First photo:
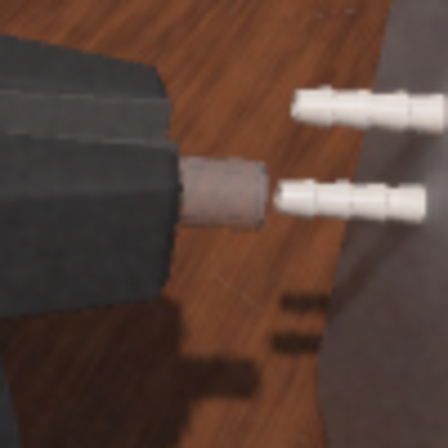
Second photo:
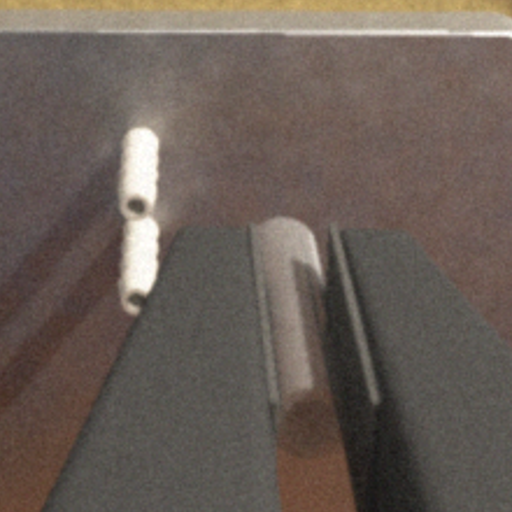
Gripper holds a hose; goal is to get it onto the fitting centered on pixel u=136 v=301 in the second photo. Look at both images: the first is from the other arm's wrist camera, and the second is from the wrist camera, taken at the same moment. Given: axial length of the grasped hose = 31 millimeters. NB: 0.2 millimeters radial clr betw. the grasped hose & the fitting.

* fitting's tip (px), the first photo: (278, 197)
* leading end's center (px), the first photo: (261, 196)
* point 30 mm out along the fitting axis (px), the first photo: (16, 183)
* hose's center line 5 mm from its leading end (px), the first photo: (214, 193)
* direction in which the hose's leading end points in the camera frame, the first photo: [0.98, 0.07, 0.17]
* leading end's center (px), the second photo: (281, 245)
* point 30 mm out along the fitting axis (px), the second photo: (127, 475)
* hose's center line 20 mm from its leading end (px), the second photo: (298, 352)
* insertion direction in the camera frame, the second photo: [0.05, -0.28, 0.96]
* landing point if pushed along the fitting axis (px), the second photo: (277, 220)
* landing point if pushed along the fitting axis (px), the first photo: (315, 199)
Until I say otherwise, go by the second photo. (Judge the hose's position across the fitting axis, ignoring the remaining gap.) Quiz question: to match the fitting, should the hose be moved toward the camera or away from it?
Away from it
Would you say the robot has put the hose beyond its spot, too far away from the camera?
No
